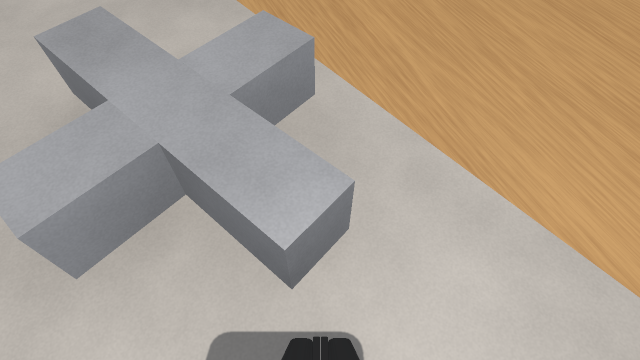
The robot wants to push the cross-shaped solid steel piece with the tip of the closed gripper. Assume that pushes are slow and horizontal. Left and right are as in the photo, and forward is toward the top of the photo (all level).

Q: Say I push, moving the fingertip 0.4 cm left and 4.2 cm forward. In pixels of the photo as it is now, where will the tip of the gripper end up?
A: (306, 189)

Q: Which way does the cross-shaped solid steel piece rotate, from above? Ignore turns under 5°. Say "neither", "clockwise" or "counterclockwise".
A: counterclockwise
